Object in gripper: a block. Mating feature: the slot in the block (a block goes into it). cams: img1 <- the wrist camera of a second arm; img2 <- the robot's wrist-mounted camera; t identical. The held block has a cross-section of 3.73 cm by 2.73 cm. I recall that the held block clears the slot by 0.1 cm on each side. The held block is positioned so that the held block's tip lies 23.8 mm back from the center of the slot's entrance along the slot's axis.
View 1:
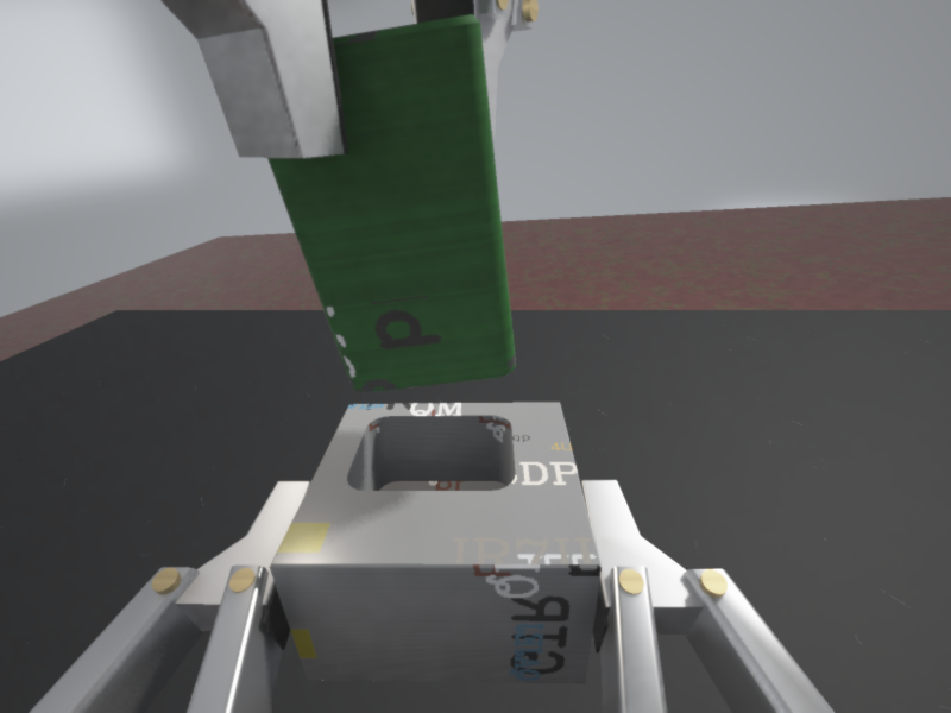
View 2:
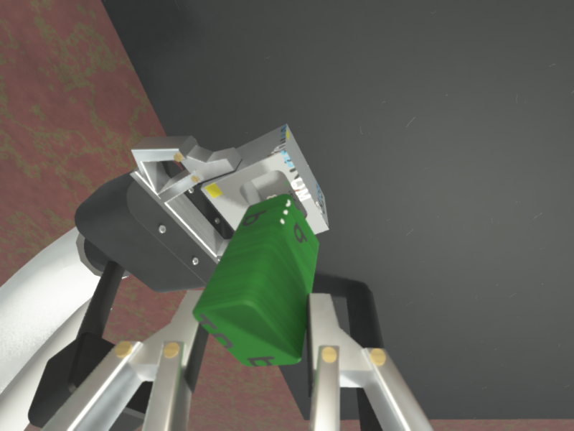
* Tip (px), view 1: [436, 352]
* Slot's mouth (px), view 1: [435, 448]
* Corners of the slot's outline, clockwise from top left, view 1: [370, 416], [511, 414], [516, 490], [340, 491]
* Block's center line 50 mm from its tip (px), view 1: [385, 124]
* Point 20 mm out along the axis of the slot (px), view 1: [429, 379]
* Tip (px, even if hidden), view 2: [283, 226]
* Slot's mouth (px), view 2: [274, 203]
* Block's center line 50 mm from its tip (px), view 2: [257, 307]
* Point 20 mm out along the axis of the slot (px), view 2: [272, 224]
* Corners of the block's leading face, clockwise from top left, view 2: [246, 207], [289, 192], [319, 244], [279, 255]
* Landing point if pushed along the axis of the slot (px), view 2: [285, 200]
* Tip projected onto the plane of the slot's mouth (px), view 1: [442, 433]
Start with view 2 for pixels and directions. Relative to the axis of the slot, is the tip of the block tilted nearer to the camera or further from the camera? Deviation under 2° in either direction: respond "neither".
neither
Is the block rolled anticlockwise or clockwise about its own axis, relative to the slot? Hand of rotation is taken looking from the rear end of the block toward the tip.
Anticlockwise
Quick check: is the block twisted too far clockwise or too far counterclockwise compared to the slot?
counterclockwise
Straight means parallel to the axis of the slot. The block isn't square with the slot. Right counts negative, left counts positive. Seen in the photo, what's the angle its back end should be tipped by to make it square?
-10°
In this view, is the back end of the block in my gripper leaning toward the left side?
Yes
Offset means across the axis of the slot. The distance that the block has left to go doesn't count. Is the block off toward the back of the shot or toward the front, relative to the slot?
Toward the front
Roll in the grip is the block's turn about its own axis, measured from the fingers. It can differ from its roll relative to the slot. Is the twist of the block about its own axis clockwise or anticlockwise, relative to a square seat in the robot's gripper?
Anticlockwise
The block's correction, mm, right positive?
-6.2 mm
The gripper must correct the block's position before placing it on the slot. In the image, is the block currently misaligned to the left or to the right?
To the right
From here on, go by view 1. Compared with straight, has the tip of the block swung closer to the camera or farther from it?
farther
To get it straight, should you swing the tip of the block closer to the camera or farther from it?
closer
